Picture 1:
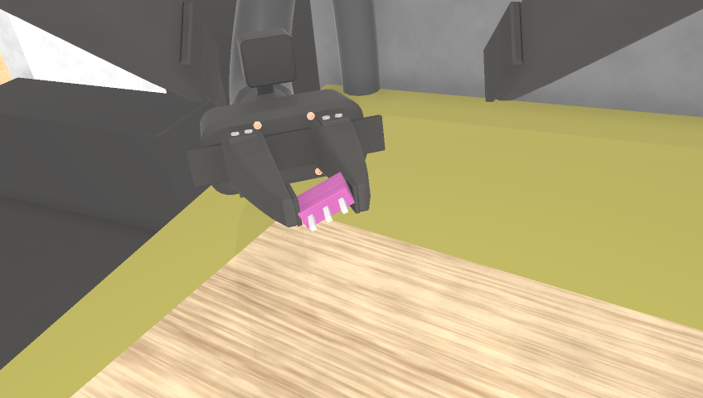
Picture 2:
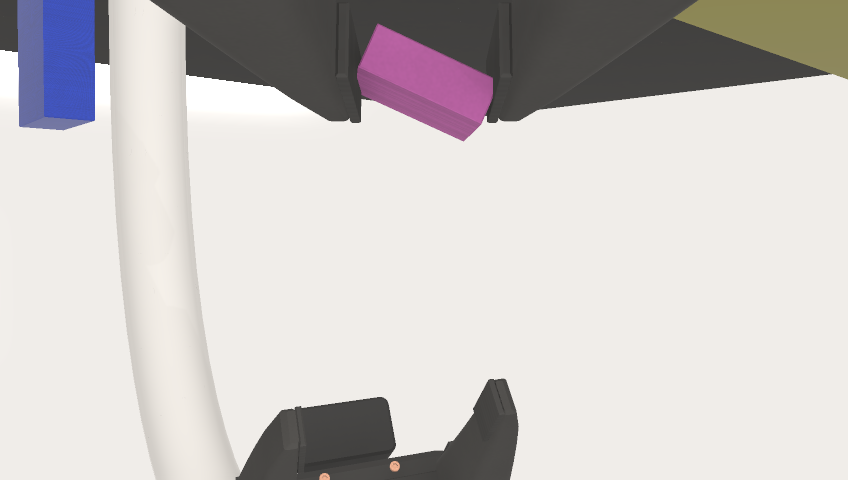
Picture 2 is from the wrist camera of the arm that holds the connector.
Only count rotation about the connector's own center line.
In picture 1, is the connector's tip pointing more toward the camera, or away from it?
Toward

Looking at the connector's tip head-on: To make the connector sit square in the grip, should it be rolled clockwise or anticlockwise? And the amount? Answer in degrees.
23.3° clockwise

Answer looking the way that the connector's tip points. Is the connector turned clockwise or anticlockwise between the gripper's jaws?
Clockwise

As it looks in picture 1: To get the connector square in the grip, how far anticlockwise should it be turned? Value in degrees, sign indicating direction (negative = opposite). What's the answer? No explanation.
-23.3

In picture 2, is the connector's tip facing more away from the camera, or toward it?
Away

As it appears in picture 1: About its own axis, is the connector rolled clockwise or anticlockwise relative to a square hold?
Anticlockwise
